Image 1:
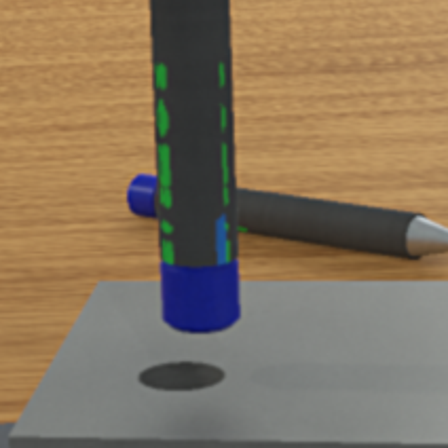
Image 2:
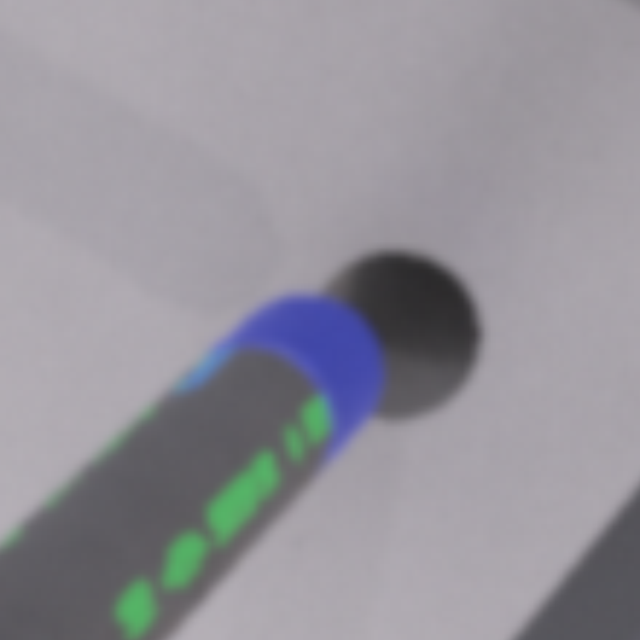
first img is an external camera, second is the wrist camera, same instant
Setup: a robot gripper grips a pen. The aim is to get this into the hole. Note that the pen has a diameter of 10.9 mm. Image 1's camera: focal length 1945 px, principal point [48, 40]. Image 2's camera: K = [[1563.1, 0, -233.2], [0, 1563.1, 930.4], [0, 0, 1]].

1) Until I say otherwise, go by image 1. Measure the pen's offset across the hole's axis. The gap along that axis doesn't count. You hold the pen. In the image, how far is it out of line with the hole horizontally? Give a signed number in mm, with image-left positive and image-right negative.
-3.1 mm
